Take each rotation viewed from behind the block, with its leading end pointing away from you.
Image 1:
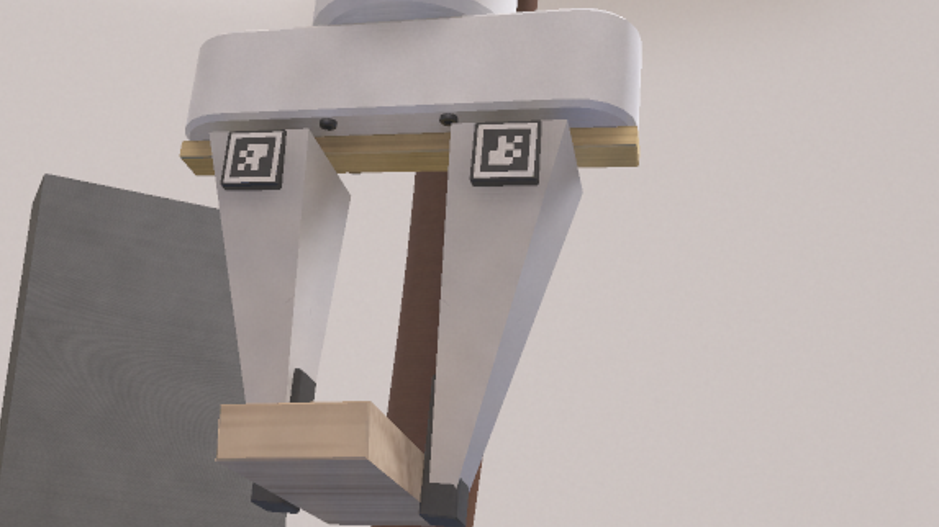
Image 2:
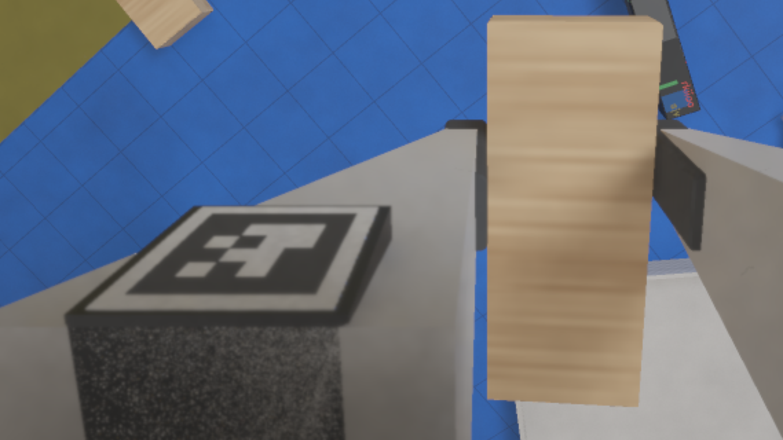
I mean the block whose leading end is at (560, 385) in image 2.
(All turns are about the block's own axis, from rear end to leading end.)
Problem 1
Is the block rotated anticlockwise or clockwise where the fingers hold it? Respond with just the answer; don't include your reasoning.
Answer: Clockwise
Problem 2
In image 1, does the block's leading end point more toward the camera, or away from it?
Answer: Toward
